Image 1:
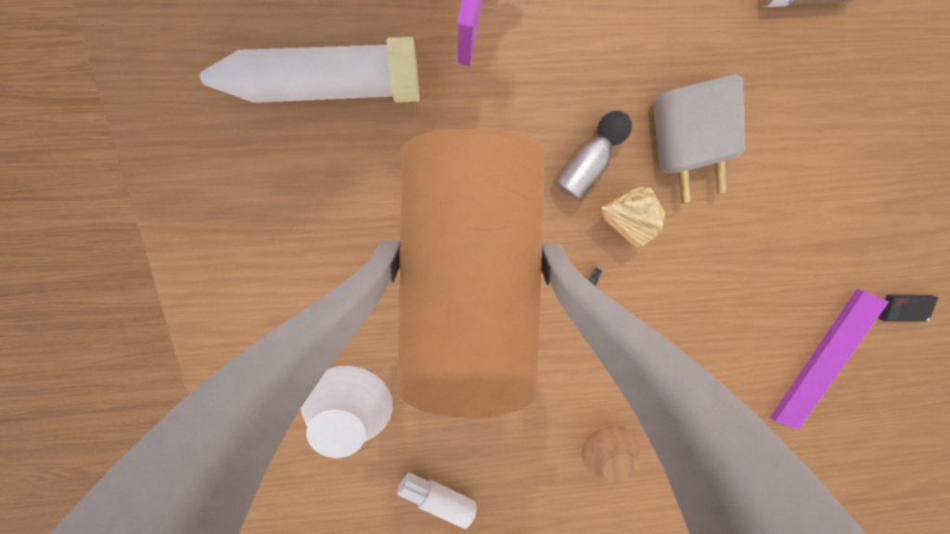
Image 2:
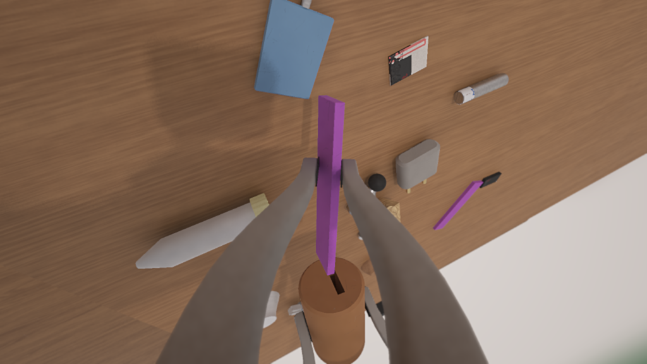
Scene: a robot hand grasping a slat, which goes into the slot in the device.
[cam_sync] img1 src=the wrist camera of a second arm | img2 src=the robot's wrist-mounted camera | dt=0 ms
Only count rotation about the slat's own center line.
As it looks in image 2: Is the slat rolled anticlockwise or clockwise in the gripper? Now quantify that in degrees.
Anticlockwise, 23°

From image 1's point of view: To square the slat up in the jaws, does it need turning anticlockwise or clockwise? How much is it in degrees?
Anticlockwise, 23°

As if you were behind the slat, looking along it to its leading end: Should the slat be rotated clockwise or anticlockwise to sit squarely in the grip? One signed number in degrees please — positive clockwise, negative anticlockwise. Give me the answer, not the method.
+23
